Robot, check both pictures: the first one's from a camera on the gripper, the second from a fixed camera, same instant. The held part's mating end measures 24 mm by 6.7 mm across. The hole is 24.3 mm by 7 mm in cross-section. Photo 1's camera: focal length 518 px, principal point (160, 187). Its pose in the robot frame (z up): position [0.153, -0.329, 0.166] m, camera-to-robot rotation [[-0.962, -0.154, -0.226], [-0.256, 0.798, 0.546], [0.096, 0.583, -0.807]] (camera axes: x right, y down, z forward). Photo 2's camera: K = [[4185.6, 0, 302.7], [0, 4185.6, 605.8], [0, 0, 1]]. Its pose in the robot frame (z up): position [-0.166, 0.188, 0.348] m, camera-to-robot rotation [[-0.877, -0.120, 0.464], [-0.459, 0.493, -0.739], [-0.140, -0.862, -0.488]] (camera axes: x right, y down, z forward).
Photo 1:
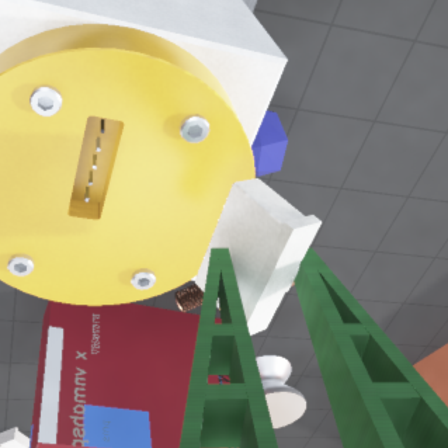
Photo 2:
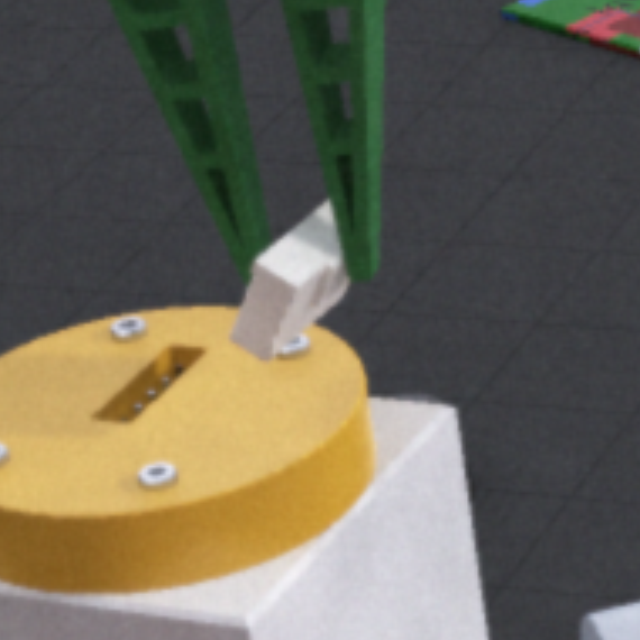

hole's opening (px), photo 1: (94, 171)
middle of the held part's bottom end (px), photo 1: (224, 231)
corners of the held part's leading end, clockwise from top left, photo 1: (232, 181), (258, 177), (217, 274), (193, 282)
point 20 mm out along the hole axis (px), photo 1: (93, 238)
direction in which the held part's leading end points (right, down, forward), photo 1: [-0.55, -0.55, 0.62]
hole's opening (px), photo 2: (150, 383)
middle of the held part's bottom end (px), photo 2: (286, 318)
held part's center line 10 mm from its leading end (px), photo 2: (308, 264)
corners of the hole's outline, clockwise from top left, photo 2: (88, 419), (169, 344), (210, 348), (130, 424)
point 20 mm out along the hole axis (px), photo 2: (128, 260)
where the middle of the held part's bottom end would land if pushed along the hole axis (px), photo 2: (299, 400)
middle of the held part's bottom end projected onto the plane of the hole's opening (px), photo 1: (212, 190)

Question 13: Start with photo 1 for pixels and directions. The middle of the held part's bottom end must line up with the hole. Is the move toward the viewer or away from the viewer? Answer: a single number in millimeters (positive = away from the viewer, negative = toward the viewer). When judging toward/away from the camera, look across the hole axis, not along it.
-9.3

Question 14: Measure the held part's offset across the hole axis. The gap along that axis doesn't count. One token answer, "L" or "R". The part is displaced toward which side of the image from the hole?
R

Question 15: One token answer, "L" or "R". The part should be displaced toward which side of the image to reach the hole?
L

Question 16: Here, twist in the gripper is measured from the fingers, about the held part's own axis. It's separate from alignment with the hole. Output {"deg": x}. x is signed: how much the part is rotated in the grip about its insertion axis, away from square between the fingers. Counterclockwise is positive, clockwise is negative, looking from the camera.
{"deg": -16}

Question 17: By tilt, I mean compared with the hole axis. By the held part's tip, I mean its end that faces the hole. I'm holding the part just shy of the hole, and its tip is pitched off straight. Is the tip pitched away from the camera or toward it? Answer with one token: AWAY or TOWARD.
TOWARD

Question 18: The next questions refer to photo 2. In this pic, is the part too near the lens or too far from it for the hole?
Too near
